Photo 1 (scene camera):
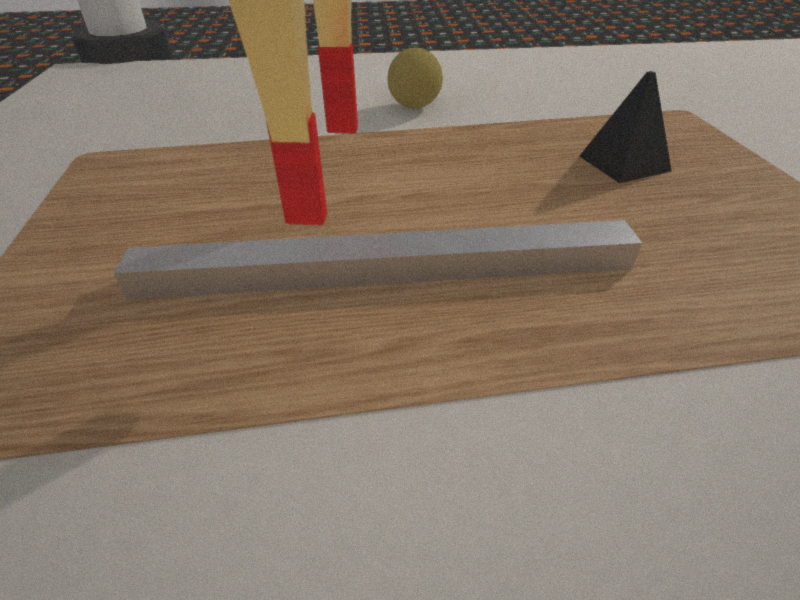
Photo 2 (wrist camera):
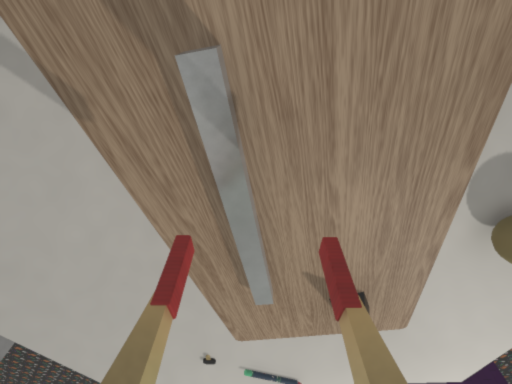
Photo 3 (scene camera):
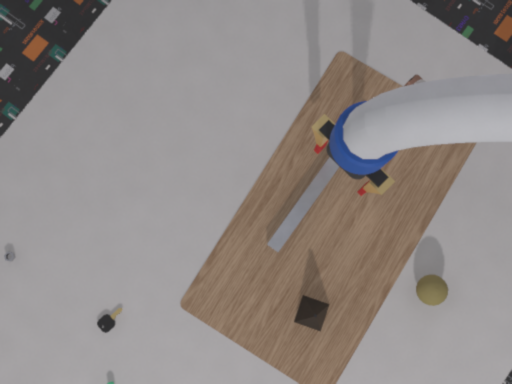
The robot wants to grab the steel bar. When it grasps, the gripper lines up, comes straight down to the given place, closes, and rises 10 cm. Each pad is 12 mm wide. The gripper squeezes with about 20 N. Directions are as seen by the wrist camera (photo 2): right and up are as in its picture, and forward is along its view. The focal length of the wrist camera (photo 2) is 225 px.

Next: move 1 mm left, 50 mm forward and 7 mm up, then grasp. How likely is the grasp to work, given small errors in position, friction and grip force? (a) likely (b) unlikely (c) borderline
a
